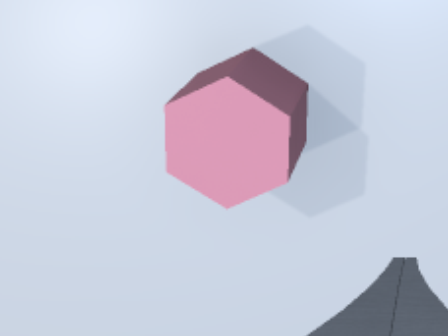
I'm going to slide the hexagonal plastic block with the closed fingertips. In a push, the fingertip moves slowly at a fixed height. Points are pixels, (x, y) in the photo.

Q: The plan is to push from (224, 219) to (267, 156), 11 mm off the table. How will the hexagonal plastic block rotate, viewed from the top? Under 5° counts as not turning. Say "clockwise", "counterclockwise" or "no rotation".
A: counterclockwise
